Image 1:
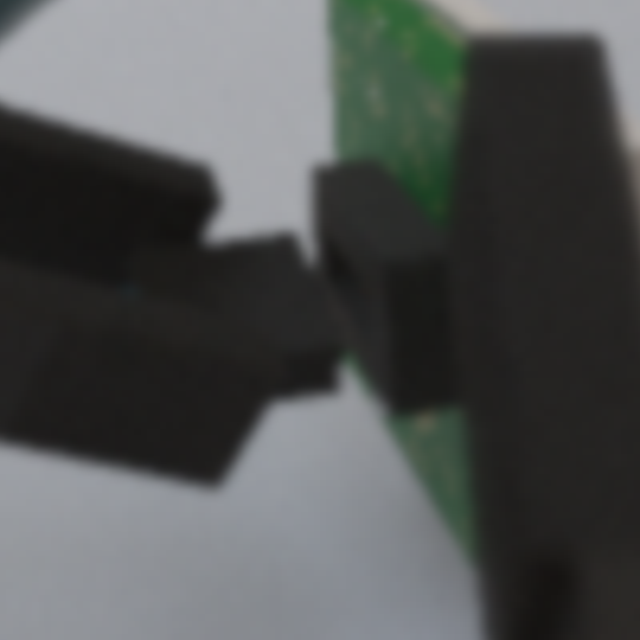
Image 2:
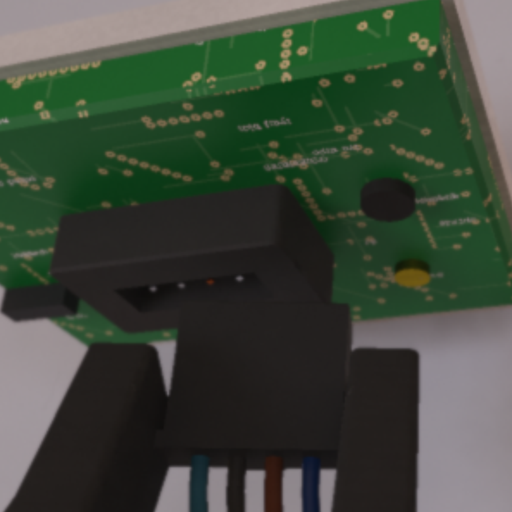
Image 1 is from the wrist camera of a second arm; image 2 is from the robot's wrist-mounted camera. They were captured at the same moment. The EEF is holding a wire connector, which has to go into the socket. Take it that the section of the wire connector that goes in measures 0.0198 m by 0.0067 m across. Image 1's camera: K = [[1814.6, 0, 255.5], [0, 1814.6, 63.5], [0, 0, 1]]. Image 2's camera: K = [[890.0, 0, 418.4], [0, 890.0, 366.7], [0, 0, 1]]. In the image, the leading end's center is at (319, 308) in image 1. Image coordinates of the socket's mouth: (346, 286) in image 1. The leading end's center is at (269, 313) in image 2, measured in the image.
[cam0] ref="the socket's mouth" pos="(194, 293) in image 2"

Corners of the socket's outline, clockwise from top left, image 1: (322, 226), (369, 292), (372, 350), (326, 279)
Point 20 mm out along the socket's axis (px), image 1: (175, 312)
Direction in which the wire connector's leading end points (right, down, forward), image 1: [0.97, -0.12, 0.19]
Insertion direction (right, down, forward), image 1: [0.97, -0.13, 0.19]
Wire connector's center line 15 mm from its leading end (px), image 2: (258, 429)
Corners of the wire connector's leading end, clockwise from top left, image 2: (182, 299), (349, 301), (353, 327), (195, 324)
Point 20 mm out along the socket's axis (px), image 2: (176, 437)
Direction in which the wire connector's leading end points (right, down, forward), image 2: [0.02, -0.91, 0.41]
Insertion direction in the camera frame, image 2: [0.01, -0.92, 0.40]
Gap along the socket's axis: 6.4 mm
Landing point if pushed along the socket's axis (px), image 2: (274, 267)
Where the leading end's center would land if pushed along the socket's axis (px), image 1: (377, 299)
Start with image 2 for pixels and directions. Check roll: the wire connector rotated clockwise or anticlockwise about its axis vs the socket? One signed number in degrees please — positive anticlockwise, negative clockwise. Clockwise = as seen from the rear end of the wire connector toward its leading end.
-14.7
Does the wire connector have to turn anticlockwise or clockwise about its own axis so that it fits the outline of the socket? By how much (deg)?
Anticlockwise, 14.7 degrees
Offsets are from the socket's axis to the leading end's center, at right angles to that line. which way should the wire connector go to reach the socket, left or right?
left
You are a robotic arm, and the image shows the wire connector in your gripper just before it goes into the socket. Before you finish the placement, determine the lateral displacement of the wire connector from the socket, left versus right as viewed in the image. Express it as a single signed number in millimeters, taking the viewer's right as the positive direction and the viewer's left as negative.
+9.5 mm
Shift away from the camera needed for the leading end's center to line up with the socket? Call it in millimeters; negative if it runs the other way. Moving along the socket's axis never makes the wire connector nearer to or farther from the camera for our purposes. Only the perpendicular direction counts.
9.6
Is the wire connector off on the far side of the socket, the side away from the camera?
No
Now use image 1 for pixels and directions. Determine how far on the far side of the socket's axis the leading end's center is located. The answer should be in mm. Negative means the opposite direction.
-13.4
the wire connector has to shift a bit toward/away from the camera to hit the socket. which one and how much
away, 13.4 mm
